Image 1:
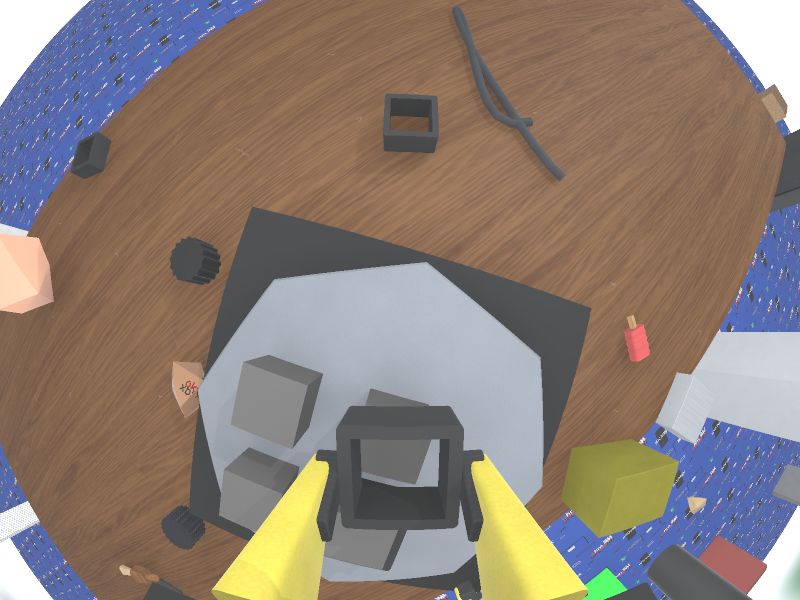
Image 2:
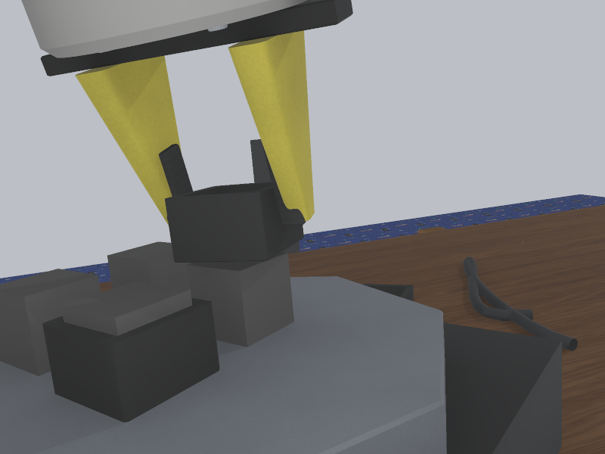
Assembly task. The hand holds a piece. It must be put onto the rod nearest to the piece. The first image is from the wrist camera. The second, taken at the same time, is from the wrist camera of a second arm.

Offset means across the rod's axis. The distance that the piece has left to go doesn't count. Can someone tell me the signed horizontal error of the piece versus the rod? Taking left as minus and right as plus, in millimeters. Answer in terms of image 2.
+1.9 mm
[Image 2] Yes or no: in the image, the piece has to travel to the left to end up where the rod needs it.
Yes
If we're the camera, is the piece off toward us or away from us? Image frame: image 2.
toward us
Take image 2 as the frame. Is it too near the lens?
Yes
